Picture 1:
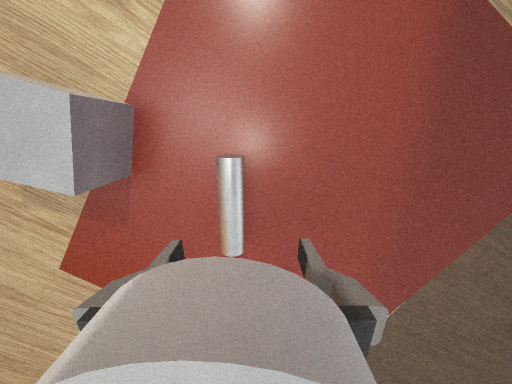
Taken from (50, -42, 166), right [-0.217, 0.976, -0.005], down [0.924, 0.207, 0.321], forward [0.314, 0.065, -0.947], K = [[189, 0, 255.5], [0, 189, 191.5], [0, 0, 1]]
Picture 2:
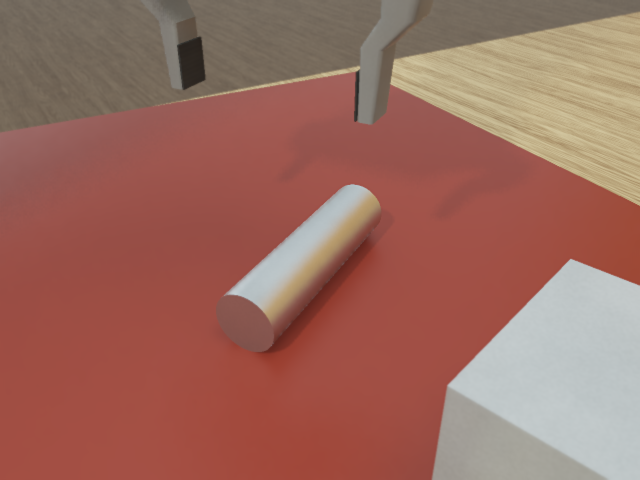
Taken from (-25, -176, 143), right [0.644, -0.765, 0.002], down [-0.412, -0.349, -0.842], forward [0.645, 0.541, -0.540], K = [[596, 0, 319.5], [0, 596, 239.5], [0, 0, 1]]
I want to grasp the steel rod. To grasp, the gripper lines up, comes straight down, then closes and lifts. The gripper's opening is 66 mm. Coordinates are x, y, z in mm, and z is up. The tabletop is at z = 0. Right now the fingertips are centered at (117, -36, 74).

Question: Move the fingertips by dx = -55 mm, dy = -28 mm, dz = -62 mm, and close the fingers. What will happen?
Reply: The fingers miss it, and close on air.

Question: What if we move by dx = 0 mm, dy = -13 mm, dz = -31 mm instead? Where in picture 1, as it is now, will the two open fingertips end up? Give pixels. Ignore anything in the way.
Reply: (181, 219) and (272, 219)

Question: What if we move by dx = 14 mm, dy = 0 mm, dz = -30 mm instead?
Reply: (196, 240) and (284, 239)

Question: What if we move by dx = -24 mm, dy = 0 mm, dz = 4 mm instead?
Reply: (185, 214) and (313, 213)

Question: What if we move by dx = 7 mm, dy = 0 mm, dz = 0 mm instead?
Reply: (182, 259) and (294, 258)

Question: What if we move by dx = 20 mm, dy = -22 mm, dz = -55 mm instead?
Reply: (180, 224) and (255, 224)

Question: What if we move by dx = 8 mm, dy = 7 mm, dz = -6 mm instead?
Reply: (196, 255) and (302, 255)

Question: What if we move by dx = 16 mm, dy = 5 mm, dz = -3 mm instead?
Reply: (190, 269) and (297, 268)

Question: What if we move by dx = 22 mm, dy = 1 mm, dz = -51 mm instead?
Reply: (203, 235) and (280, 234)
